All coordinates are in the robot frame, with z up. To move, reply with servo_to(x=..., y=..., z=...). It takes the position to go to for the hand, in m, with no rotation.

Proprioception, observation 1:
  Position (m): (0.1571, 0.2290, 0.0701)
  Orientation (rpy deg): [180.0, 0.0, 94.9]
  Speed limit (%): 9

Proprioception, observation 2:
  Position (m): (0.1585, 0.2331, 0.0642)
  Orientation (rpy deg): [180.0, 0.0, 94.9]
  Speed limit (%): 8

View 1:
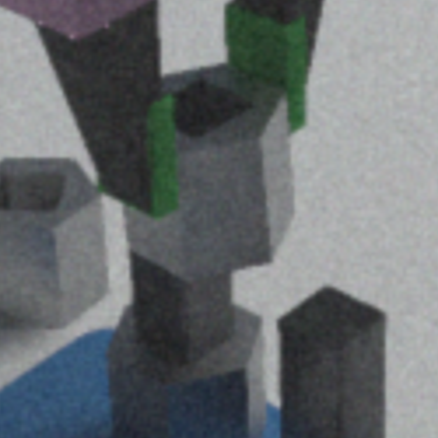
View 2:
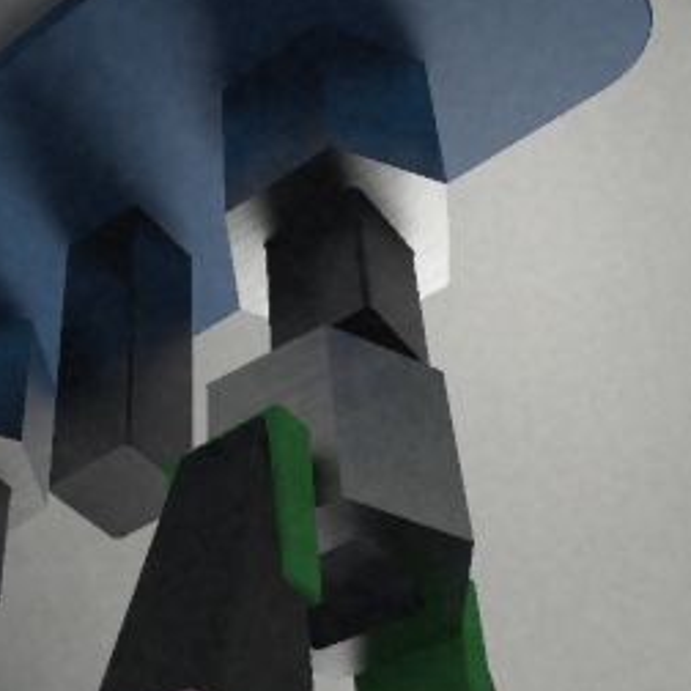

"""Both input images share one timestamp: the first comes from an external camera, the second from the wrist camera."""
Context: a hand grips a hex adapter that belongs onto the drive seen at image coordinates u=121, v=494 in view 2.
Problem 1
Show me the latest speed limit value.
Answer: 8%
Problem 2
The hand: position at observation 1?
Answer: (0.1571, 0.2290, 0.0701)
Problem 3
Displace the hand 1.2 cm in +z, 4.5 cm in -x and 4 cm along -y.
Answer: servo_to(x=0.1135, y=0.1931, z=0.0762)
